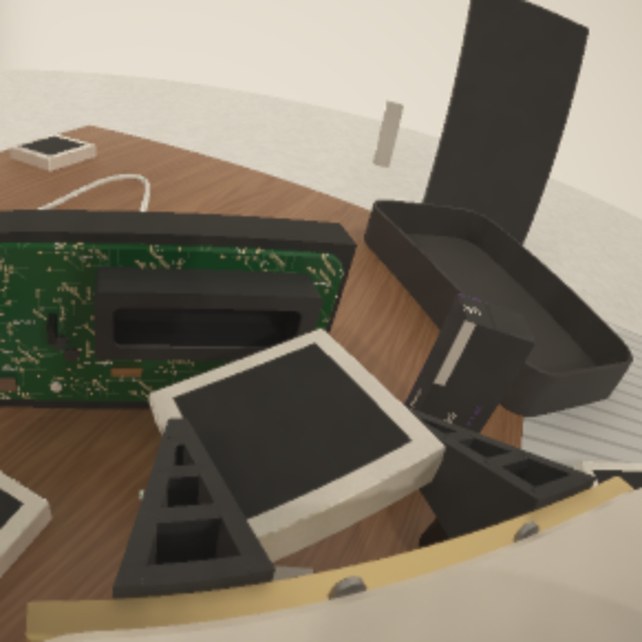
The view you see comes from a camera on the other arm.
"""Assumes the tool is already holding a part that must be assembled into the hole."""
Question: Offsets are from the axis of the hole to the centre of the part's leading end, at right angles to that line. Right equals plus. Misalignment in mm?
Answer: 5.9 mm
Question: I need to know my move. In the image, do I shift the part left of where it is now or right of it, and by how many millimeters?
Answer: Left of it, 5.9 mm
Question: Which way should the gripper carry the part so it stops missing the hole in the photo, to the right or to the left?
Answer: It should carry it to the left.
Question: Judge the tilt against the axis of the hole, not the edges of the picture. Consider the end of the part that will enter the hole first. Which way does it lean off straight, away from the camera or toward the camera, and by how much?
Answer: Away from the camera, 5.6°
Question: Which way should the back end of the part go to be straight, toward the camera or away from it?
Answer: Away from the camera, by 5.6°.
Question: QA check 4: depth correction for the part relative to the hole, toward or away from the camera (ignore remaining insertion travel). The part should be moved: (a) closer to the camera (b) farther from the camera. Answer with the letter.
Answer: a
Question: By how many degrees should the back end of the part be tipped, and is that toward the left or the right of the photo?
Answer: 14.0°, toward the left.
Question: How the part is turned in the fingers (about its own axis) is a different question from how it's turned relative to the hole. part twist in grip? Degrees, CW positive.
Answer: -16.5°
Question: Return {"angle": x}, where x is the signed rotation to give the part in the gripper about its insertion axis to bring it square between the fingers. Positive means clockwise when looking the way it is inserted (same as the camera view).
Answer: {"angle": 16.5}
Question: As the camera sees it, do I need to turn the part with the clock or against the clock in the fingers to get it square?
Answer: with
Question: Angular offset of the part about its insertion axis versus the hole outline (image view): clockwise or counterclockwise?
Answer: counterclockwise
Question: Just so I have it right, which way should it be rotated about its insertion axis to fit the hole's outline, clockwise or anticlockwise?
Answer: Clockwise
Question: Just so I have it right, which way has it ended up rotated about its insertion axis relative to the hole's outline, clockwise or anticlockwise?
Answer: Anticlockwise
